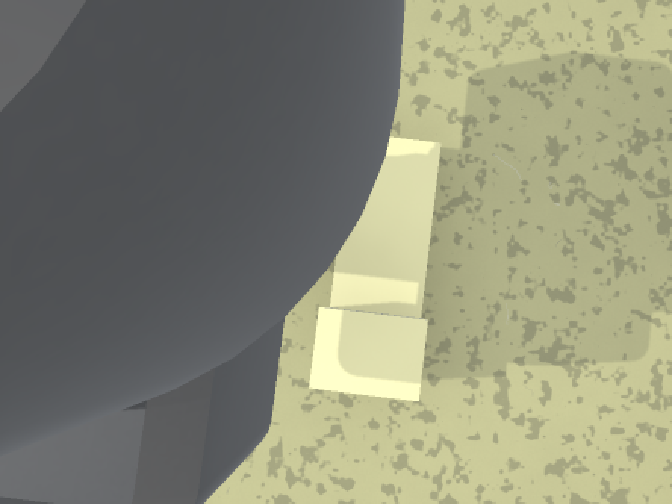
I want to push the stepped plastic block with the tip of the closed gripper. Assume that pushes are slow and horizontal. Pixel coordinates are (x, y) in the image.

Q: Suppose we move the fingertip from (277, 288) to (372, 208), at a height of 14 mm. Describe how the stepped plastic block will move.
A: It slides, and turns clockwise by about 25° (seen from above).
